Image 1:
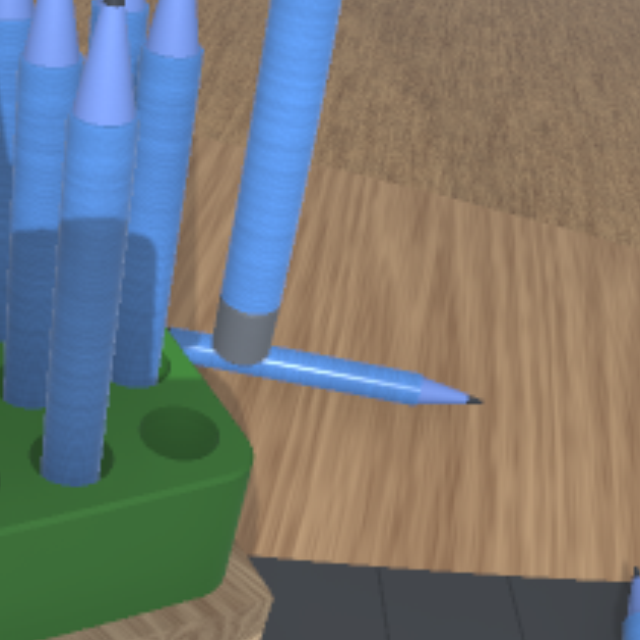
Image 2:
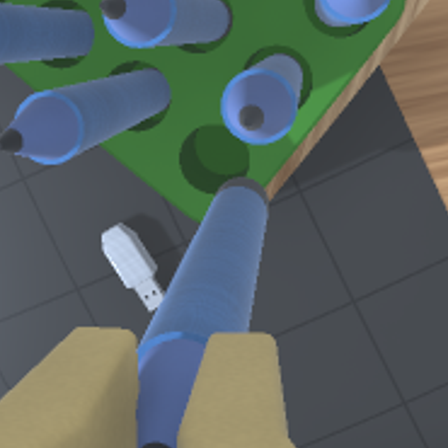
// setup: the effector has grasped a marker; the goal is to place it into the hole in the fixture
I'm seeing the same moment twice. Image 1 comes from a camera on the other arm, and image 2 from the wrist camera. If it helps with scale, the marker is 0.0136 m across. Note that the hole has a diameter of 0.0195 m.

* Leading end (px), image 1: [239, 350]
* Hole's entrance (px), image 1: [179, 432]
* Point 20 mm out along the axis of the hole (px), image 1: [191, 366]
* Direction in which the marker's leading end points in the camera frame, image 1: [-0.07, 0.81, 0.59]
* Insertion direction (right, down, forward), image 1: [-0.06, 0.80, 0.59]
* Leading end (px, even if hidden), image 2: [242, 202]
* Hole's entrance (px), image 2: [214, 159]
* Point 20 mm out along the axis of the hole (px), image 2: [206, 170]
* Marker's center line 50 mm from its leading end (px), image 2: [226, 250]
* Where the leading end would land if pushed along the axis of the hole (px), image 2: [248, 187]
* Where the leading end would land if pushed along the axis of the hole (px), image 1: [224, 423]
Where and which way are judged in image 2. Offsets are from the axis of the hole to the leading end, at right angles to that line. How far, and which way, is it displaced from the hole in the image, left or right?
9.2 mm right
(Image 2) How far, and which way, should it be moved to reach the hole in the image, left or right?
9.2 mm left
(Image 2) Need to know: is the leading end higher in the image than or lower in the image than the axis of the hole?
Lower
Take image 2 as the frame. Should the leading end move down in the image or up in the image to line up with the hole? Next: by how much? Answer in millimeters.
Up, 7.8 mm
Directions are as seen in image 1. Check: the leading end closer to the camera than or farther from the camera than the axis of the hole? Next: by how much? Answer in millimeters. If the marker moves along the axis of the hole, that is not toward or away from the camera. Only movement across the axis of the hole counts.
Farther, 6.4 mm
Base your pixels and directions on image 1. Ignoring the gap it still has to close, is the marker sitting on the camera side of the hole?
No
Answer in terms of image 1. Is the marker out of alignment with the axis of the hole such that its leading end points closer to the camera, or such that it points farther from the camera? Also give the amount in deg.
Closer, 1°
